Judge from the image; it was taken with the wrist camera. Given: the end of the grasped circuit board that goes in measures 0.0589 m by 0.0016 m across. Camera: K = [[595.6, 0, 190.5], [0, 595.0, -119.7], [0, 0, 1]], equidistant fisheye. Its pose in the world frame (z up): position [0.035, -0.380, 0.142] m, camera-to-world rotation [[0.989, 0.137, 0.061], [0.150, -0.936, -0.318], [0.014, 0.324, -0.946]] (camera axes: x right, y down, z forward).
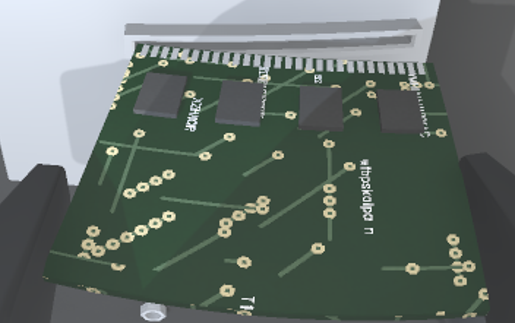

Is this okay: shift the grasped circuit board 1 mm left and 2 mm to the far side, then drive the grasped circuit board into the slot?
No. Tilt the grasped circuit board's back end 10° right, pivoting on its leading end. Then make that move, and slide it straight in.
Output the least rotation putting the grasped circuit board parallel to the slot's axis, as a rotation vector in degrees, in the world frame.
[-3, 10, 0]
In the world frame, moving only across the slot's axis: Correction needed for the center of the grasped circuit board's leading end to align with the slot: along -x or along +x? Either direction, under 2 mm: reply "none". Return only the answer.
none
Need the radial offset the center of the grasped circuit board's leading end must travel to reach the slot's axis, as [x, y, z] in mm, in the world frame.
[0.1, -2.0, 0.0]
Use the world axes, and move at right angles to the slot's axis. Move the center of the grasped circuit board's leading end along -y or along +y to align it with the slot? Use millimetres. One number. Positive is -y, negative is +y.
2
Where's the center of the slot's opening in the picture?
[278, 47]
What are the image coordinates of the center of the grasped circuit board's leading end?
[285, 59]
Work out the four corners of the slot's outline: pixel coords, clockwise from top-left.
[136, 43], [410, 37], [409, 45], [137, 51]
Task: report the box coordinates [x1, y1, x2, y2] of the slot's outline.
[136, 37, 410, 51]
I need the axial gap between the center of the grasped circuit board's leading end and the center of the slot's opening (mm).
7 mm
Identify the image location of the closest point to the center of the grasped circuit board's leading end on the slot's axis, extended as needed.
[283, 67]
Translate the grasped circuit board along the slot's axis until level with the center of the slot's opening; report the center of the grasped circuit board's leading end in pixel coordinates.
[280, 39]
